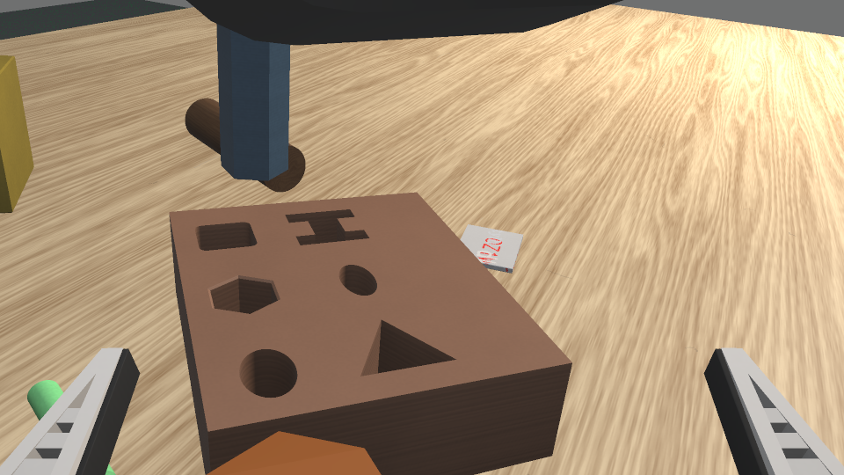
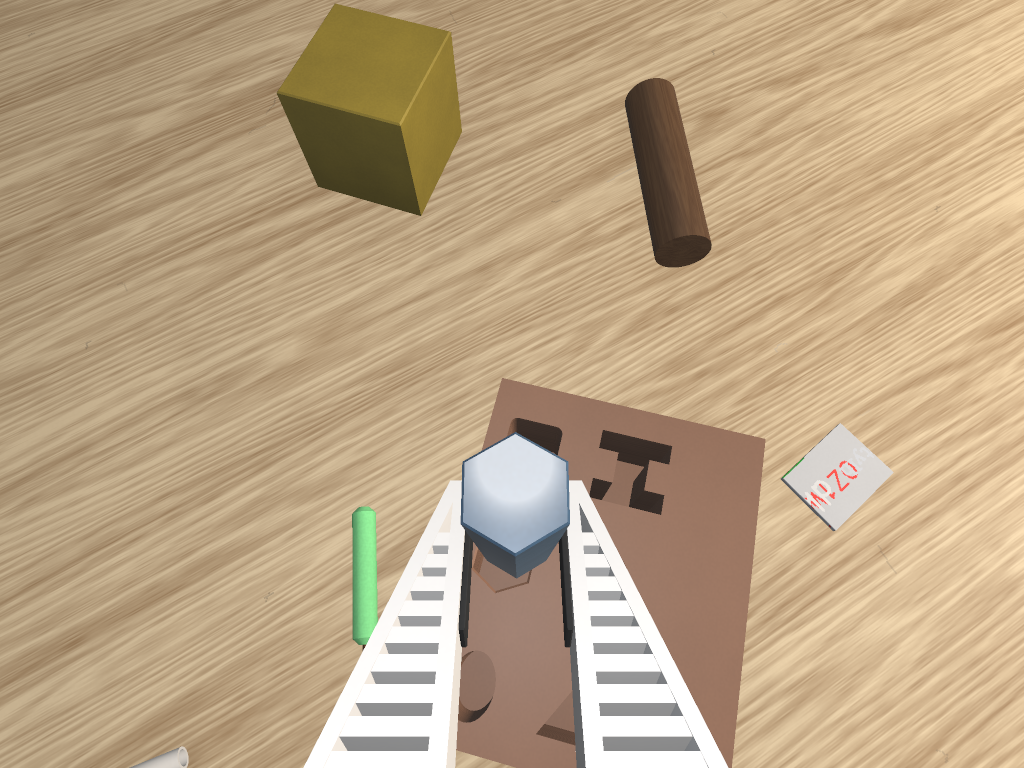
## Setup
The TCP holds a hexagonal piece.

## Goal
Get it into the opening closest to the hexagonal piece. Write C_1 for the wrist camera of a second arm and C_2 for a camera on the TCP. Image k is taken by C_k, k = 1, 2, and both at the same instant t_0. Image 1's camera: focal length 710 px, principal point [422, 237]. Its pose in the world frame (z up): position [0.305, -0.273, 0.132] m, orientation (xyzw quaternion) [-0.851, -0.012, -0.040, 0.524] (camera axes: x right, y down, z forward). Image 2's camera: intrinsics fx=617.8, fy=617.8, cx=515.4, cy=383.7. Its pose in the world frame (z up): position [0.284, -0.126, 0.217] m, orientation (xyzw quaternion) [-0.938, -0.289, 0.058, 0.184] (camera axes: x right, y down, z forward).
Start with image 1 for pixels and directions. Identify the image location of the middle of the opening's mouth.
[243, 293]
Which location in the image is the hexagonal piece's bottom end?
[254, 168]
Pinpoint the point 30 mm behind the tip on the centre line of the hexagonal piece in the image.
[253, 46]
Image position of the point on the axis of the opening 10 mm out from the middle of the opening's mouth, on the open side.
[242, 260]
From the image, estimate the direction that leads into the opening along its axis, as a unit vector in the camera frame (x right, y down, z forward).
[-0.08, 0.89, 0.45]
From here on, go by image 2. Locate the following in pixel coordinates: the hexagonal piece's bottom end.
[516, 543]
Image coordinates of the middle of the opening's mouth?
[503, 558]
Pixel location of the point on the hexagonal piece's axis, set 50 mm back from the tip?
[515, 515]
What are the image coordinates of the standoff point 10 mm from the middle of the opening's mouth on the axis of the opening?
[503, 553]
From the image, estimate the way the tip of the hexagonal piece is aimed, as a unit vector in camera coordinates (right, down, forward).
[0.00, 0.34, 0.94]
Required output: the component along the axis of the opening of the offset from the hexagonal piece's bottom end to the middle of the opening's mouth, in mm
35.2 mm
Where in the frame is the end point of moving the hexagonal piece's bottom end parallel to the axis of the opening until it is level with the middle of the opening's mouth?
[516, 560]
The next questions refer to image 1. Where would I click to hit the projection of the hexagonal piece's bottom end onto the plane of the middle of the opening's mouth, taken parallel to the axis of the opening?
[258, 291]
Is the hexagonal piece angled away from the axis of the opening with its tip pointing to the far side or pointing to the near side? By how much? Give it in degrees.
Far side, 2°
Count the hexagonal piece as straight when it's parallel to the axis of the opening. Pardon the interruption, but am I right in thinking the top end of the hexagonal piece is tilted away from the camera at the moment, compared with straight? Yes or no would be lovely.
No
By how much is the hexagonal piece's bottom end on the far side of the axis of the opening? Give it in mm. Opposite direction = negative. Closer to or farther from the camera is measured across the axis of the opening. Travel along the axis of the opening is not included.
0.9
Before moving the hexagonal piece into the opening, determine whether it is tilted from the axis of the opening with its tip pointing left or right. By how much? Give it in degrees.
Left, 1°
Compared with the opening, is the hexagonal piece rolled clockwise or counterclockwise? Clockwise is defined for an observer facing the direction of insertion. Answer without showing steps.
Counterclockwise
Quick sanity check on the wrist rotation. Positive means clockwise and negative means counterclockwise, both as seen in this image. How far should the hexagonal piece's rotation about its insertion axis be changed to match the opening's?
14°
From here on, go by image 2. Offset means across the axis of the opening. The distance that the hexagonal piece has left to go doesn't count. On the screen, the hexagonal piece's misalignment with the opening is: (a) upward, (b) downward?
(b) downward
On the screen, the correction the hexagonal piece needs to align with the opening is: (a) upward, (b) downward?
(a) upward
